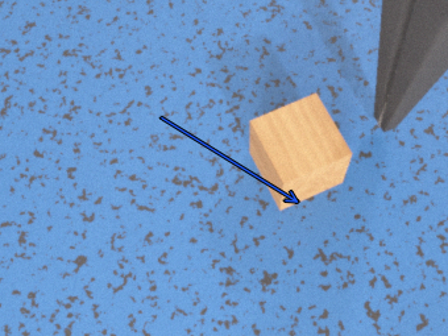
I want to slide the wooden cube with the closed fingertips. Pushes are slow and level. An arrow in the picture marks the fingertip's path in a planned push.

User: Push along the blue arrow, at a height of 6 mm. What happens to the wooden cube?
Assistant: It slides, and turns counterclockwise by about 20° (seen from above).
